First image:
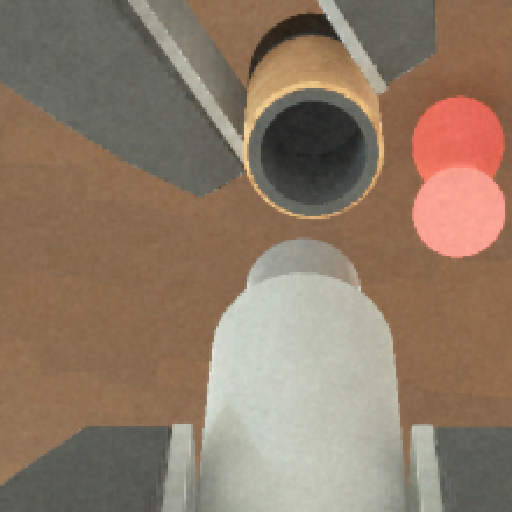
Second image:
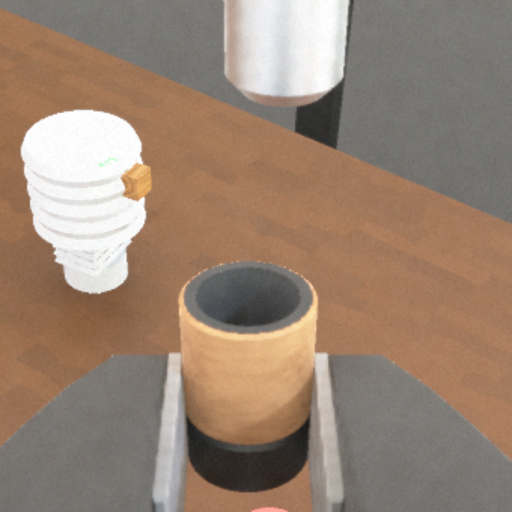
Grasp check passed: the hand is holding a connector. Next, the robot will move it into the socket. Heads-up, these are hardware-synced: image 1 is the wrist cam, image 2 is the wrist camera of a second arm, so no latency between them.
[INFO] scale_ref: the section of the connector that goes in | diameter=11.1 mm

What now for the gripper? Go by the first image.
Move the connector 1.2 mm right and 4.5 mm toward the camera. Then guide it straight in.
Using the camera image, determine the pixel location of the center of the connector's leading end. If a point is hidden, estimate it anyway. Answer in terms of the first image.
[303, 284]
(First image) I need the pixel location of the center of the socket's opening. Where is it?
[313, 154]
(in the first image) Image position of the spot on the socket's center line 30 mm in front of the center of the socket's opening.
[316, 284]
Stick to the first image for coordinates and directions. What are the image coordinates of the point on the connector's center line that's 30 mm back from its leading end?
[302, 455]
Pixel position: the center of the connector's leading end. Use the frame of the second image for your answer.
[283, 90]
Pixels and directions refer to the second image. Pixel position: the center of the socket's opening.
[248, 296]
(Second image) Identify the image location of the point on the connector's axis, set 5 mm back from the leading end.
[285, 35]
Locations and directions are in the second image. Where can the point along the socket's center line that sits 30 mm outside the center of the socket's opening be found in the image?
[248, 1]
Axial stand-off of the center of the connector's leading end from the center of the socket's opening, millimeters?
21.1 mm
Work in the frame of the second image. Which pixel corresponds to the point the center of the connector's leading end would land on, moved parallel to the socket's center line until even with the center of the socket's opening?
[278, 279]
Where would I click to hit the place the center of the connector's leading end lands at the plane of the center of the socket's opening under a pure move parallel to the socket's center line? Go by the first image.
[303, 194]
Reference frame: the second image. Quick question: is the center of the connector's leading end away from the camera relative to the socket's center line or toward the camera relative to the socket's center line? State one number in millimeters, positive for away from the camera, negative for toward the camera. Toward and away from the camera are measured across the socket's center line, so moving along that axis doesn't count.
3.3
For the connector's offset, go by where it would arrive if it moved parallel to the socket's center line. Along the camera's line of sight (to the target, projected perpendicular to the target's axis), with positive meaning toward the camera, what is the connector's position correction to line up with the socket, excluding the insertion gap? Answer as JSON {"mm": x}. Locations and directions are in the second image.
{"mm": 3.3}
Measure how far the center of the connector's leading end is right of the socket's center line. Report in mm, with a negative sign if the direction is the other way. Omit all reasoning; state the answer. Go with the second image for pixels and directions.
3.3
